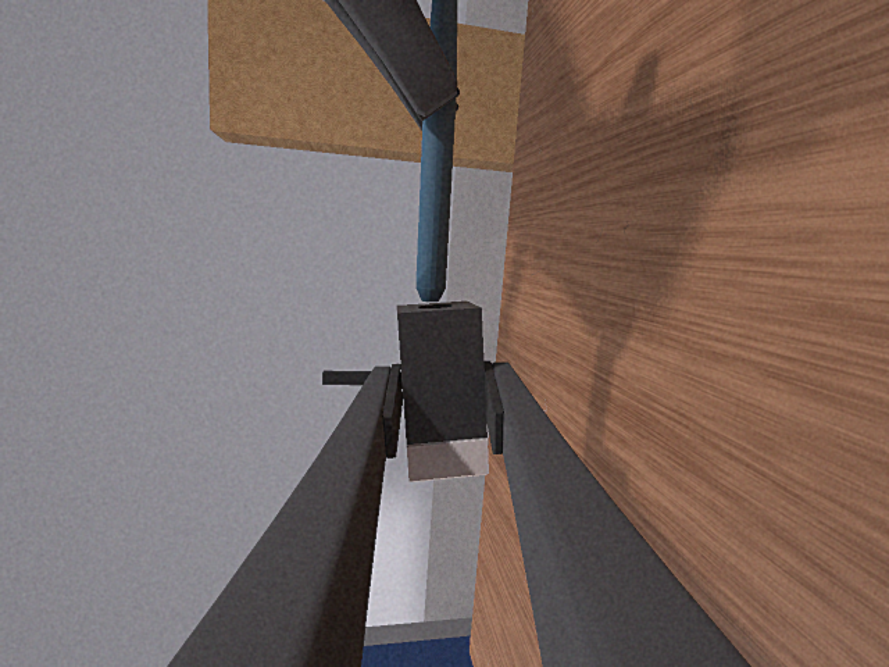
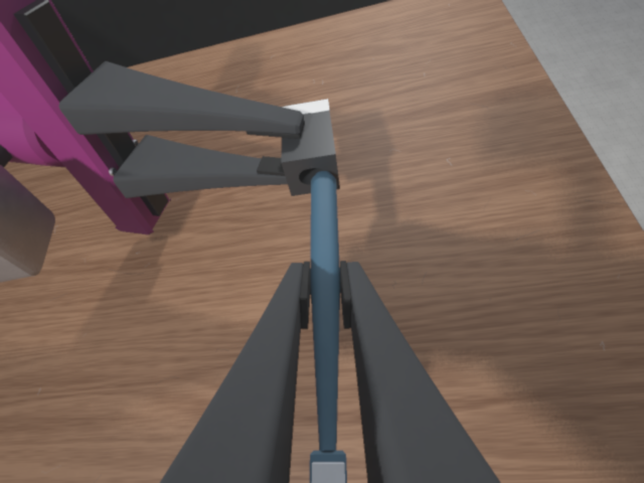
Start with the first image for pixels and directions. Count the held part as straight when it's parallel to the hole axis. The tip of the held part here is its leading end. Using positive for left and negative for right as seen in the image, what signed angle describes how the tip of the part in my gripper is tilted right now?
6°
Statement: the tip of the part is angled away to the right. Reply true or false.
false
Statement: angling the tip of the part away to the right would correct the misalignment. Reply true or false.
true
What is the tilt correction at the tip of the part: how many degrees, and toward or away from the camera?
4° toward the camera
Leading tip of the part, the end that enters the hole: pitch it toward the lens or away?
Toward the lens
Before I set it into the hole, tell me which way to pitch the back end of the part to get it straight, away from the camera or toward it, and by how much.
Away from the camera by 4°
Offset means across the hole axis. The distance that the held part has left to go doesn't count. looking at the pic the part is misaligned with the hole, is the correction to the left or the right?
to the right
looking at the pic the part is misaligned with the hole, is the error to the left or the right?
to the left
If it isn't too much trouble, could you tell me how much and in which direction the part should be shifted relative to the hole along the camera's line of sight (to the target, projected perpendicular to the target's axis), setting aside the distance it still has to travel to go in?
5.5 mm toward the camera
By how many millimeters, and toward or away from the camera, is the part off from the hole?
5.5 mm away from the camera.
